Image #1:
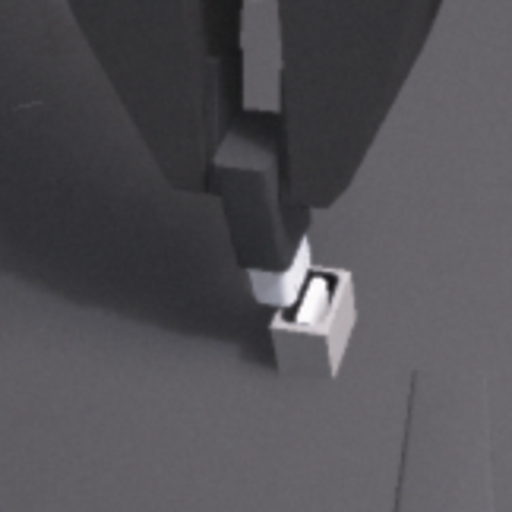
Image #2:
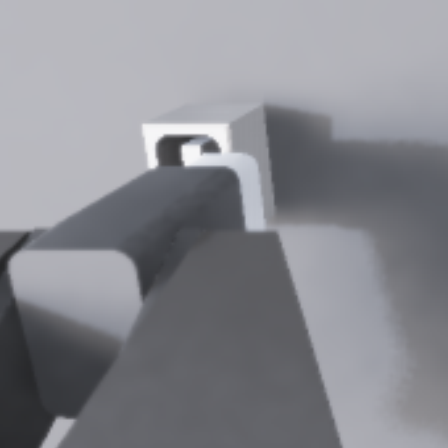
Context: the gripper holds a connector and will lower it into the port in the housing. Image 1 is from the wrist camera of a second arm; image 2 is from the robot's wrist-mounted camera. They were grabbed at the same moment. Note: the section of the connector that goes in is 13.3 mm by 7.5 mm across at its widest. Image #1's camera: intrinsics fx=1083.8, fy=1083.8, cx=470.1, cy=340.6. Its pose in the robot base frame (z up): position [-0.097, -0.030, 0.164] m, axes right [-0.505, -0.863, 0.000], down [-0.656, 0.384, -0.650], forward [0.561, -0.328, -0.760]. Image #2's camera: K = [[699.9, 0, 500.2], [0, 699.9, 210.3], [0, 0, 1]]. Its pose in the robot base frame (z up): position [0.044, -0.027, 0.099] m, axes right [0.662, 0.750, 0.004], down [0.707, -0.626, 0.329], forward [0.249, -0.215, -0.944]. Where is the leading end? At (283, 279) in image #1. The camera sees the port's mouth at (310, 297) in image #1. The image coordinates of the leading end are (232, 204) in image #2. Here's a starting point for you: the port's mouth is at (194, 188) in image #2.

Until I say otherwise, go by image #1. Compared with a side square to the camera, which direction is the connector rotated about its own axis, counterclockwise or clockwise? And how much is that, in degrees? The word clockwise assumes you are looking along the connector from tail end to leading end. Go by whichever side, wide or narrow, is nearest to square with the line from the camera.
26° clockwise

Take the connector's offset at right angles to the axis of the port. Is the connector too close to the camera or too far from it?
Too far

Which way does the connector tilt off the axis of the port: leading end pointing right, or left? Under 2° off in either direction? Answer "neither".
neither

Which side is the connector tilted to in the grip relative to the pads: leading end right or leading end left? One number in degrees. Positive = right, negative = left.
+1
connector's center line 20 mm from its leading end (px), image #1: (266, 200)
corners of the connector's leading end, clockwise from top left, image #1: (275, 252), (312, 257), (292, 308), (253, 302)
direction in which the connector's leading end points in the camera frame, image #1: [0.01, 0.65, 0.76]
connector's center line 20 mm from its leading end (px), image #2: (162, 269)
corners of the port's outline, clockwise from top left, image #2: (152, 133), (219, 133), (233, 240), (169, 240)
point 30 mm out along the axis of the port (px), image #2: (52, 291)
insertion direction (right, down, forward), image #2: [0.00, -0.33, 0.94]
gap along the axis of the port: 2.2 mm
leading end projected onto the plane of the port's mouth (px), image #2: (239, 199)
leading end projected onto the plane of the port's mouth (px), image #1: (285, 287)

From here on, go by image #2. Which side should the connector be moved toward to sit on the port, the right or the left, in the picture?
left

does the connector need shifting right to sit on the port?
no
